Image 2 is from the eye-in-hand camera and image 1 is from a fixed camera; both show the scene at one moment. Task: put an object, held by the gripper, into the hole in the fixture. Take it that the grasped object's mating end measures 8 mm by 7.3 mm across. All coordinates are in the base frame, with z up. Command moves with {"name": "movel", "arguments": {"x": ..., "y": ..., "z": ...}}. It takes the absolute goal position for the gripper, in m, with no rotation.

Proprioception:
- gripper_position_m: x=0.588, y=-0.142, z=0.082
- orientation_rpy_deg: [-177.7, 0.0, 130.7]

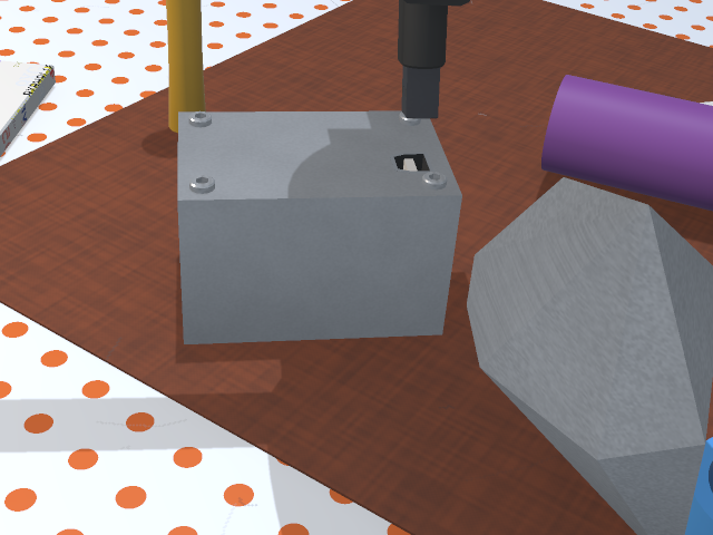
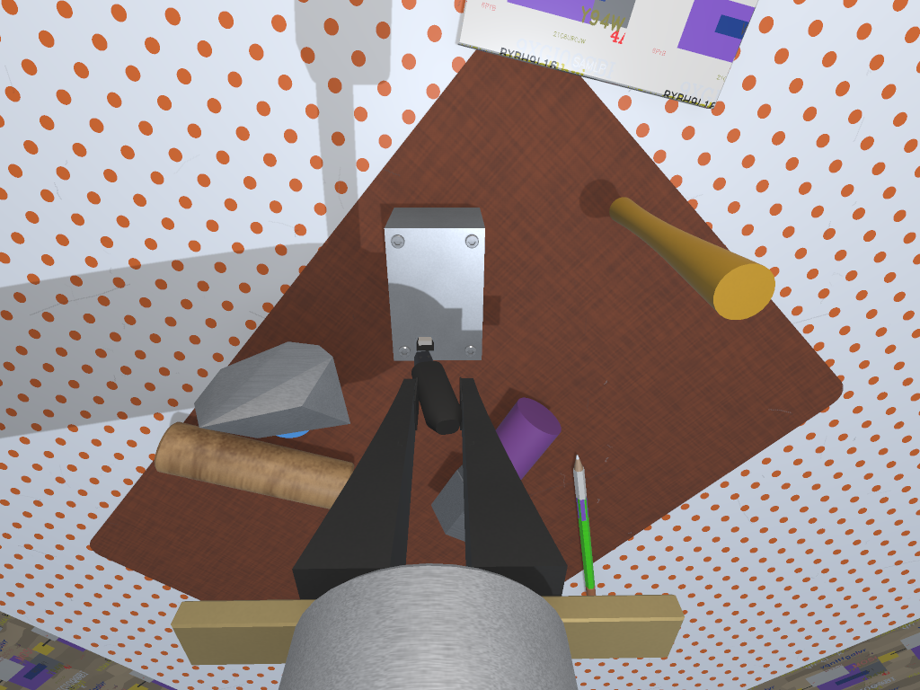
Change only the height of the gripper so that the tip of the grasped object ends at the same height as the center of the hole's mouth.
{"name": "movel", "arguments": {"x": 0.588, "y": -0.142, "z": 0.069}}
